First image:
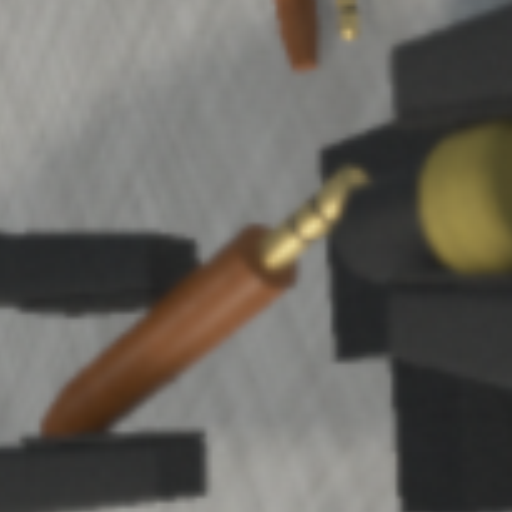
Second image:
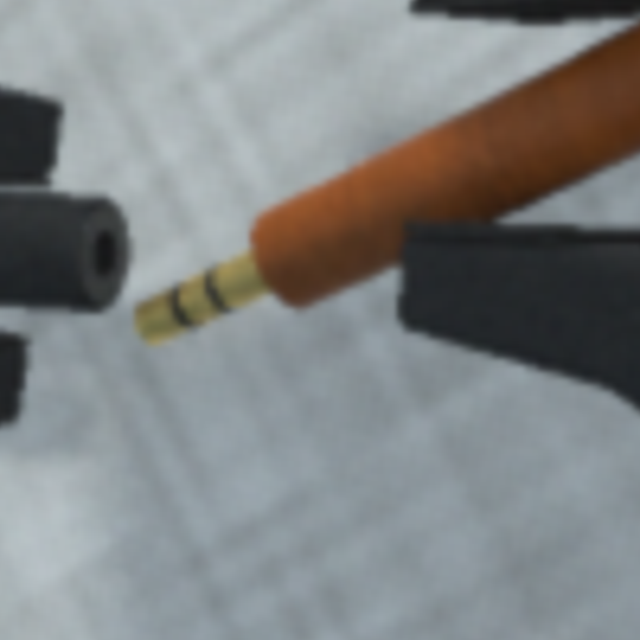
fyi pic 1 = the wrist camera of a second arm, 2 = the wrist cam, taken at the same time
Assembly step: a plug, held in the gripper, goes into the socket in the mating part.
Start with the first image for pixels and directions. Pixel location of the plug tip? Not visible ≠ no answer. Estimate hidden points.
[359, 180]
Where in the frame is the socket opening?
[372, 231]
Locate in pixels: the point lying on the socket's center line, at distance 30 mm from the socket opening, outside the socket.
[212, 270]
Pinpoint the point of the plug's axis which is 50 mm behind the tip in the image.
[78, 415]
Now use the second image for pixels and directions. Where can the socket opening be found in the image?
[104, 254]
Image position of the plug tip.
[144, 325]
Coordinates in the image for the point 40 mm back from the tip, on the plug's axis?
[588, 113]
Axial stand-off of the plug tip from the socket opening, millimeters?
3.1 mm
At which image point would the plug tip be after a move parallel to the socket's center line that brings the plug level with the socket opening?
[108, 323]
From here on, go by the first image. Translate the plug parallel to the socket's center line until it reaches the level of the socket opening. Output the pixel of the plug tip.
[377, 174]
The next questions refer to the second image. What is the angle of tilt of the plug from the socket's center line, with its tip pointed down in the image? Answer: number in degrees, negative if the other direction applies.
23
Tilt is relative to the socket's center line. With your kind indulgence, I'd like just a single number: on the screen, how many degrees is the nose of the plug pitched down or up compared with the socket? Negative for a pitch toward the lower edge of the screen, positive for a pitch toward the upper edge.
-23°
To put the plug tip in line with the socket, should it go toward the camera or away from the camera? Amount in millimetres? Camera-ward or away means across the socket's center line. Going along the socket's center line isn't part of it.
toward, 1.3 mm
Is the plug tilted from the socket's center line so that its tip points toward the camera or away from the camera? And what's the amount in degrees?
away, 13°
